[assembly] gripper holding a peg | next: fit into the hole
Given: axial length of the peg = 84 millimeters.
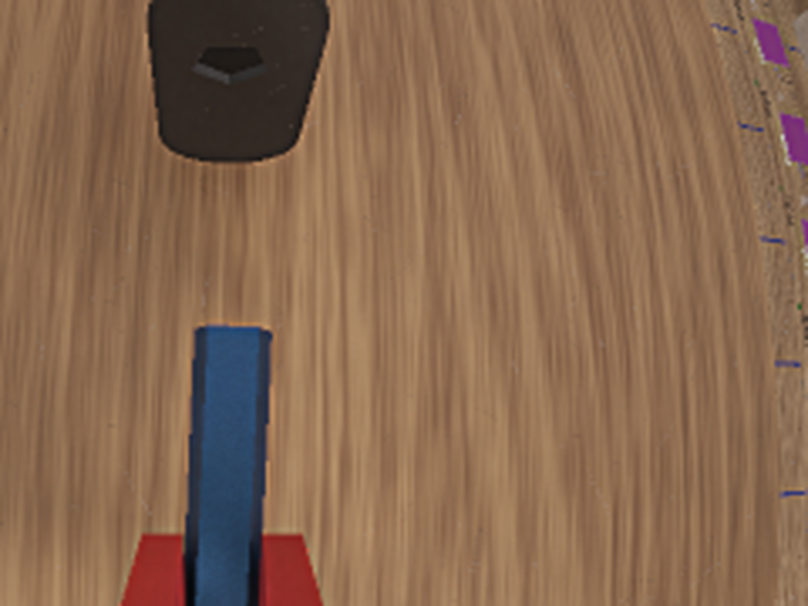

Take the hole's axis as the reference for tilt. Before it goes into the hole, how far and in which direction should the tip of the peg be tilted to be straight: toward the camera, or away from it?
6.1° away from the camera
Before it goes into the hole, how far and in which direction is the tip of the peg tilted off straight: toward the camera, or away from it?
6.1° toward the camera
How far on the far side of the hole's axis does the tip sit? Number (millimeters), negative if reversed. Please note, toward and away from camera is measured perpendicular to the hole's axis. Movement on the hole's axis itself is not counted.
1
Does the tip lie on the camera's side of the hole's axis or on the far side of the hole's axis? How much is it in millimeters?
Far side, 1 mm
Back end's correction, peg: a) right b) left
a
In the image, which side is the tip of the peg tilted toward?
Right
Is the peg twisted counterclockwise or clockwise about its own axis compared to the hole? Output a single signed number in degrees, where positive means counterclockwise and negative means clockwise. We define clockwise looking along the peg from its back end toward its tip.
1.6
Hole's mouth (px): (230, 64)
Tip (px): (233, 329)
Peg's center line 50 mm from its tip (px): (221, 582)
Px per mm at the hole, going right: 4.6
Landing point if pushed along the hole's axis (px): (234, 66)
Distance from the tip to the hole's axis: 1 mm
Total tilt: 6.4 degrees
